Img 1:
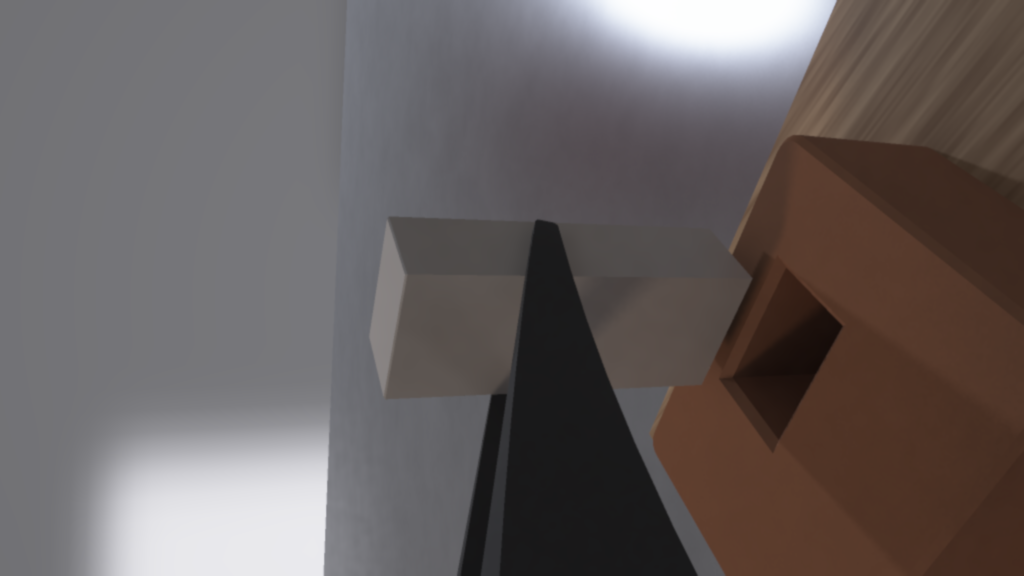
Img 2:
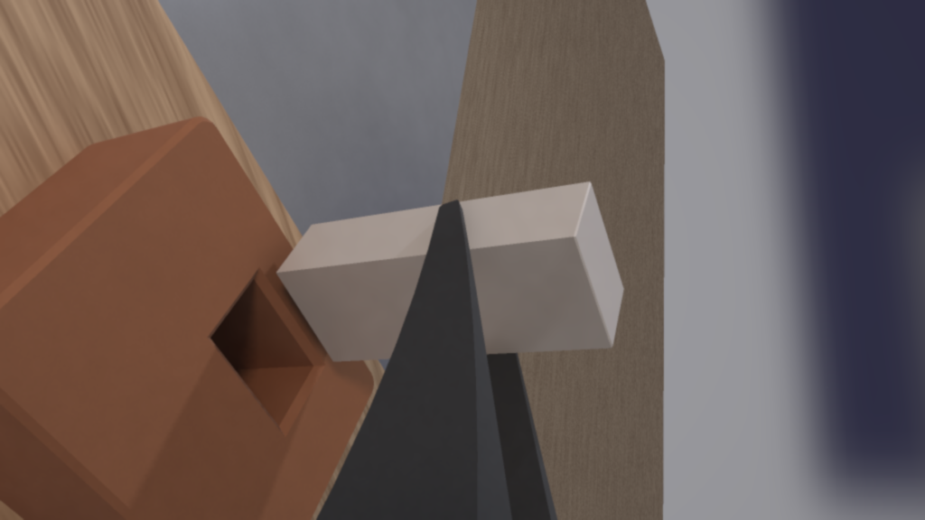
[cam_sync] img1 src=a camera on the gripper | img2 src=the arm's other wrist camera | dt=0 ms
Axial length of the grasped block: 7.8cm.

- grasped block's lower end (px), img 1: (706,307)
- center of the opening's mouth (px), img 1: (775,354)
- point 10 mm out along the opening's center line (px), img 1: (737,355)
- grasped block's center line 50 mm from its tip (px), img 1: (511,308)
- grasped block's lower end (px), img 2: (321,293)
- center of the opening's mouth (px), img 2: (272,352)
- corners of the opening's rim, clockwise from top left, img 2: (259,278), (319,365), (285,426), (216,337)
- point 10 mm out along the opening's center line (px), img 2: (303,351)
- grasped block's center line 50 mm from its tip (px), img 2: (489,276)
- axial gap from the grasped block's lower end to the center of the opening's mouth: 0.0063 m
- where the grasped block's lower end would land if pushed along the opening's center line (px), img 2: (303,295)
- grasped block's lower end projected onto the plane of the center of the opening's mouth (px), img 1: (728,307)
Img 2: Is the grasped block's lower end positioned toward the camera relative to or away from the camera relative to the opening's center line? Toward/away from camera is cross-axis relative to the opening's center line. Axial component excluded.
away
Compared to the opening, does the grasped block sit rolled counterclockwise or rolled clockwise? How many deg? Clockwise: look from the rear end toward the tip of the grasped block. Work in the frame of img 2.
clockwise, 1°
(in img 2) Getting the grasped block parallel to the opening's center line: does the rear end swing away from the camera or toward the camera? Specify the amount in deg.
0°
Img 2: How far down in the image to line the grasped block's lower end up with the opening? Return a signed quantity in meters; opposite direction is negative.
0.0144
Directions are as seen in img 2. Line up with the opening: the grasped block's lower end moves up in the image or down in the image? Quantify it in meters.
down, 0.0144 m
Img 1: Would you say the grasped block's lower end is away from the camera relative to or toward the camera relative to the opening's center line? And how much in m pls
away, 0.0165 m
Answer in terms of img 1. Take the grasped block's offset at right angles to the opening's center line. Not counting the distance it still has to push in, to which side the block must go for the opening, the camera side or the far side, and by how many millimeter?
To the camera side, 16.5 mm.
